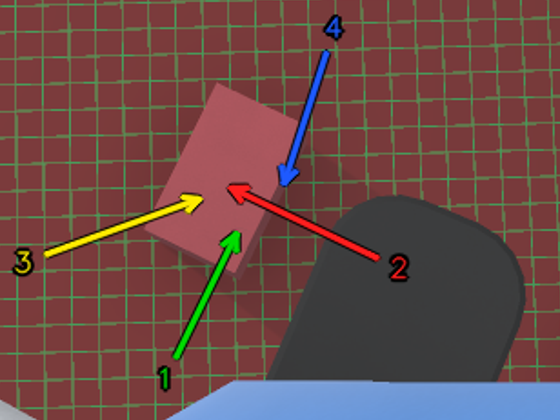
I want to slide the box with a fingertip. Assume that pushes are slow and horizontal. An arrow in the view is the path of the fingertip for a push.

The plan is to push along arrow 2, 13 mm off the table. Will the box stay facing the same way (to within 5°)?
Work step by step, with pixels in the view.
The push goes from (376, 257) to (231, 188).
In the view, it goes mostly left.
The center of mass is at (228, 184).
The push's line passes through the center of mass.
Pushing left, through the center of mass, slides it with almost no turn.
Answer: Yes
